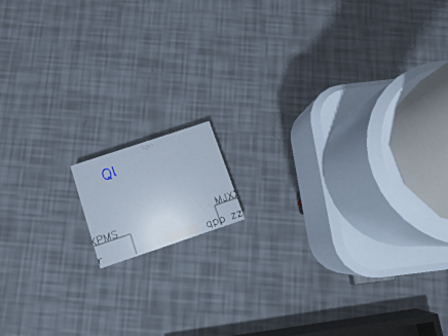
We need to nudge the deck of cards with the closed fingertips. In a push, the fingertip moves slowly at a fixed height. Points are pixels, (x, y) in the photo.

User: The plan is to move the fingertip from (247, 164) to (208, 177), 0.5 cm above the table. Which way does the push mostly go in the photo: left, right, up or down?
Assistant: left

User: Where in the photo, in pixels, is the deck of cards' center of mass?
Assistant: (157, 193)

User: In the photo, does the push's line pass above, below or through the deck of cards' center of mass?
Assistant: Through it

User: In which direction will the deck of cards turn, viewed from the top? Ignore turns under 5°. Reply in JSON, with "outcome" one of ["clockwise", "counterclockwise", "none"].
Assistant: {"outcome": "none"}
